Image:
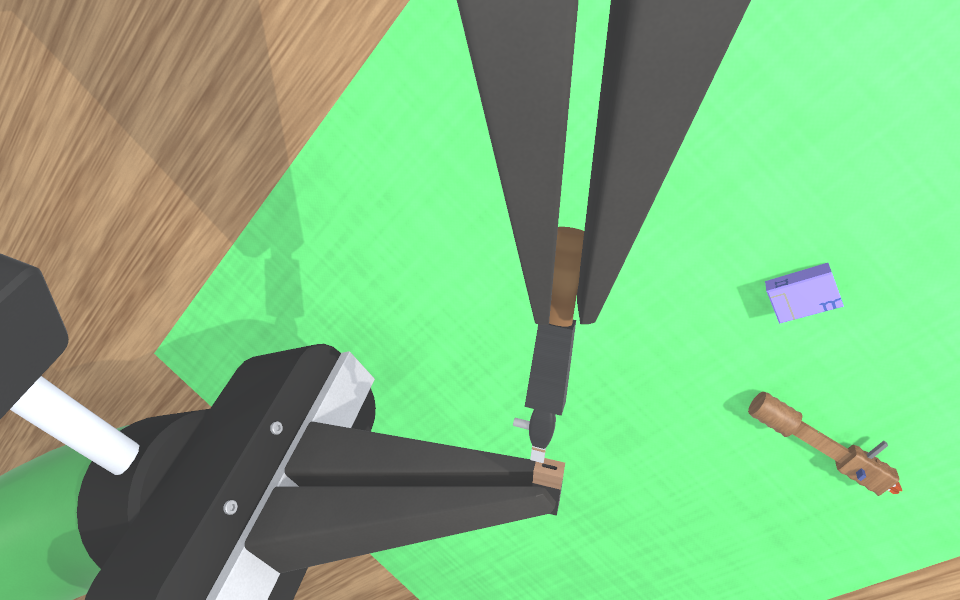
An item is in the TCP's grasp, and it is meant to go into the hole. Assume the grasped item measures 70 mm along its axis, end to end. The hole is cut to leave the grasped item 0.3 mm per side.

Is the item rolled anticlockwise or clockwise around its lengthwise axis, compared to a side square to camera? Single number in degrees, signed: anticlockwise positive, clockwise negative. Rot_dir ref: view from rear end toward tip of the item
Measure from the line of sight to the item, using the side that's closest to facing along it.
-7
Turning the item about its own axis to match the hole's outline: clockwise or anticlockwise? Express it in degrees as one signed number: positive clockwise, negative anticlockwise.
-2
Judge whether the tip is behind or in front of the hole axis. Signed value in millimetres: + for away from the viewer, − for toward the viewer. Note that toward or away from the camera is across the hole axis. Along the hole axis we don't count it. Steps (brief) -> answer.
Tip at x=537, y=461, hole at x=549, y=466
Gap along the axis ≈ 1.5 mm
Pushed straight in, it lands at x=536, y=463
Its miss has a component of 1.4 px away from the viewer
Scale that way ≈ 3.15 px/mm
Offset = 1.4 / 3.15 = 0.4 mm
Answer: 0.4
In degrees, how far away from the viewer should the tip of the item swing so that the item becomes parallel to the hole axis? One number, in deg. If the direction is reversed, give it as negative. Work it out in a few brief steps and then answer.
If it were straight, the item would be seen about 30° from end-on
It's seen about 49° from end-on
Its rear end leans 49 - 30 = 19° away from the viewer, so its tip points toward the viewer
Answer: 19
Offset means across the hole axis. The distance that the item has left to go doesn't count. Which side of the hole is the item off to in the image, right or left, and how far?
Left, 3.7 mm
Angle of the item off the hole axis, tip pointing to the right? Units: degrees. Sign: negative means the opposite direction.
-2
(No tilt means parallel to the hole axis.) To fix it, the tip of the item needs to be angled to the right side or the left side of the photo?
It needs to be angled to the right side.
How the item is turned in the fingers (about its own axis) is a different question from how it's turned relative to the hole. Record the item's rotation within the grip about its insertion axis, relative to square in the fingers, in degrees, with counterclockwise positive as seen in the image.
-17°
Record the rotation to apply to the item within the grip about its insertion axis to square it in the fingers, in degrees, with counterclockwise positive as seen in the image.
+17°
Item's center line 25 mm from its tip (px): x=547, y=388
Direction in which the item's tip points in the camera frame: [-0.07, 0.88, 0.46]
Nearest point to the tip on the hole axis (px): x=549, y=464
